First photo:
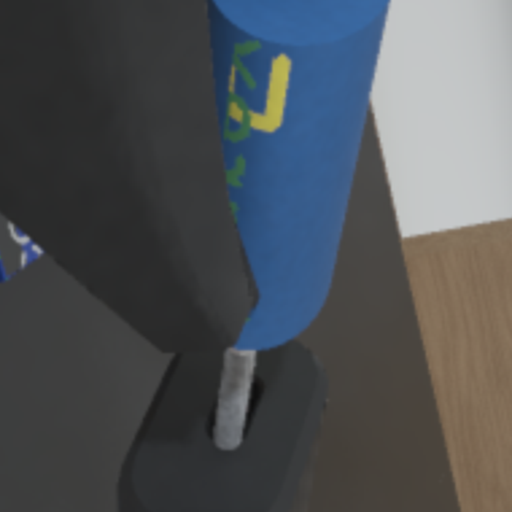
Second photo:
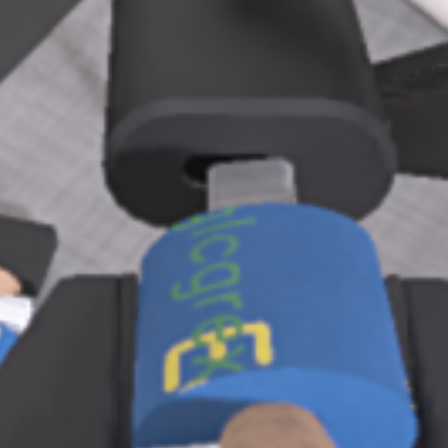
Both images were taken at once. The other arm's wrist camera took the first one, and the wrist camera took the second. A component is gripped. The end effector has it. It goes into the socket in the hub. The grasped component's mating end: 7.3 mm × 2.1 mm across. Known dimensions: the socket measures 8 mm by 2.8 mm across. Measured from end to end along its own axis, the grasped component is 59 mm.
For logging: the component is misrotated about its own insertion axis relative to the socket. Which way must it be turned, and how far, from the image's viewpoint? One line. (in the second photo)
clockwise 7.7 degrees

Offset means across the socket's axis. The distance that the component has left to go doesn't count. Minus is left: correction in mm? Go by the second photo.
-1.6 mm

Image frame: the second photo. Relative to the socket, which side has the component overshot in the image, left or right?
Right

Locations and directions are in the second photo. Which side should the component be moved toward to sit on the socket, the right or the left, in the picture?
left

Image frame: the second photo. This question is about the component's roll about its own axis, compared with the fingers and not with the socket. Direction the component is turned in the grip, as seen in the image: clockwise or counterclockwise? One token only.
counterclockwise

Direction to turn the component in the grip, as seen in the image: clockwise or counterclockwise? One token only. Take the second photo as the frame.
clockwise

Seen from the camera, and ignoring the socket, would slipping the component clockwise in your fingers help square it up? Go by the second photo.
Yes

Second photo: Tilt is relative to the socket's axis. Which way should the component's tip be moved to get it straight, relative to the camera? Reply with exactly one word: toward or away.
toward

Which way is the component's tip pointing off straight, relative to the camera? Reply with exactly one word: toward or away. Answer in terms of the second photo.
away

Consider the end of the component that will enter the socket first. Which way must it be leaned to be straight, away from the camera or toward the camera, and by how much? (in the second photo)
Toward the camera, 2.2°
